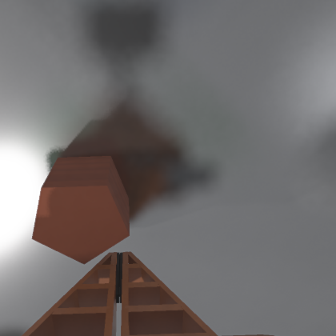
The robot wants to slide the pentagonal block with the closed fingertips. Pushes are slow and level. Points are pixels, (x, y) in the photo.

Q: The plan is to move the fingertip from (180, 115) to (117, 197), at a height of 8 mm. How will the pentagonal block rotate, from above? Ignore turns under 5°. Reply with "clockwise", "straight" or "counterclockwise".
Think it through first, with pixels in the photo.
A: In the photo, it goes mostly down.
The center of mass is at (83, 204). Projected to the push's height, it's at (85, 198).
The push's line passes right of the center of mass.
Pushing down, right of the center of mass, turns it clockwise.
Answer: clockwise
